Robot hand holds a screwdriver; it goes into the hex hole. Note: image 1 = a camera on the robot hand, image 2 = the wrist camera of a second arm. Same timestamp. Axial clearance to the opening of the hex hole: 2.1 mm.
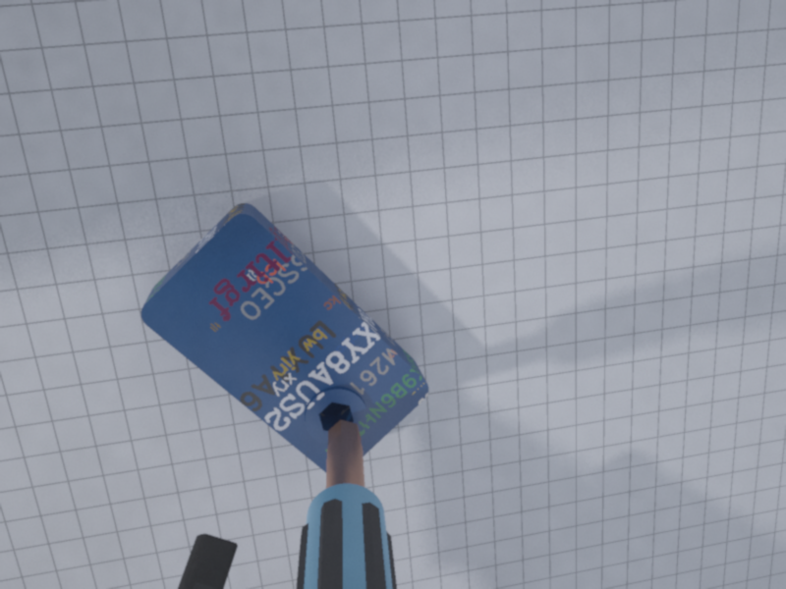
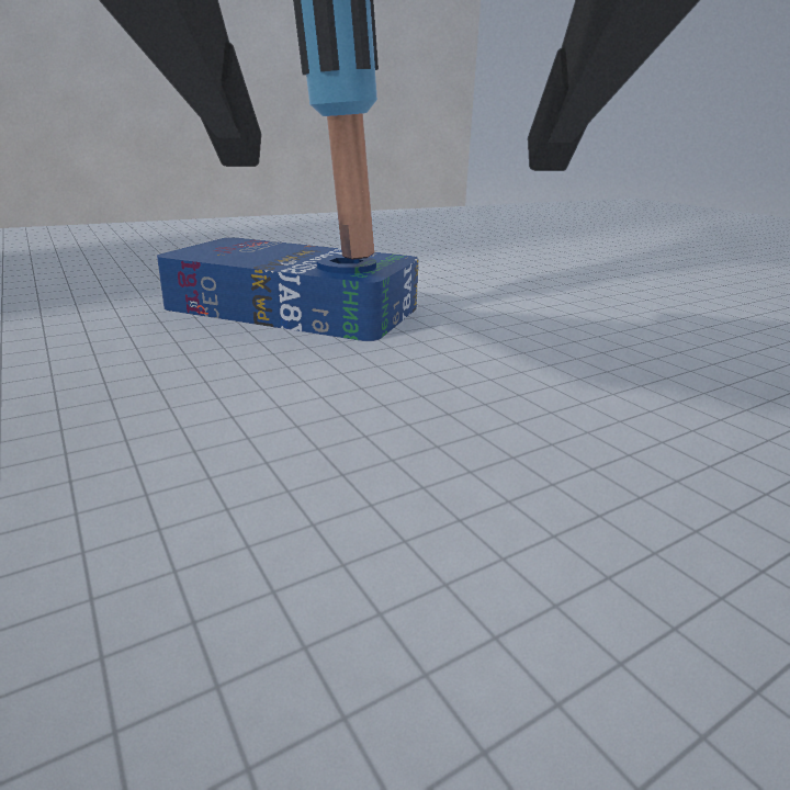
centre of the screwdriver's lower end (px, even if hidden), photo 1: (344, 433)
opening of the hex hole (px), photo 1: (336, 417)
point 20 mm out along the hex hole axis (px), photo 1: (344, 452)
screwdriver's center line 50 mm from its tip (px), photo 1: (346, 542)
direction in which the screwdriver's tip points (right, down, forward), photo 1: [-0.08, -0.29, 0.95]
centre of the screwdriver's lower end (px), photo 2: (358, 256)
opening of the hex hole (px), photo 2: (346, 260)
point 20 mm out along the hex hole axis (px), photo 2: (346, 191)
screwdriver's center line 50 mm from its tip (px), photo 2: (339, 63)
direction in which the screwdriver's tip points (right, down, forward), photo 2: [0.07, 0.90, 0.43]
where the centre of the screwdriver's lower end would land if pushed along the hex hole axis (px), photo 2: (358, 263)
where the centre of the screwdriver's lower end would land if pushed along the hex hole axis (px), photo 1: (343, 430)
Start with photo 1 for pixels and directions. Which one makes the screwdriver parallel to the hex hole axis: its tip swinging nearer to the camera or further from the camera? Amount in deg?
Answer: nearer, 2°
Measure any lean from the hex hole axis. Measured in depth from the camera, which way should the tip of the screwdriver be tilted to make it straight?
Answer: Toward the camera
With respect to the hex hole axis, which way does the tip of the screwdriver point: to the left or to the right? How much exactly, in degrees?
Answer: right, 6°
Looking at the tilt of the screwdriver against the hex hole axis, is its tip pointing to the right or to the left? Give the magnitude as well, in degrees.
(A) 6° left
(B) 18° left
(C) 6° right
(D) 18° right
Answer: C
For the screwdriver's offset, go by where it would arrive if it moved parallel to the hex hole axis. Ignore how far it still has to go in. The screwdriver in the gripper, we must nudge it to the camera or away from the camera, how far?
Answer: To the camera, 4.5 mm.
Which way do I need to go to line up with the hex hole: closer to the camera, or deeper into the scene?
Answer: Closer to the camera.
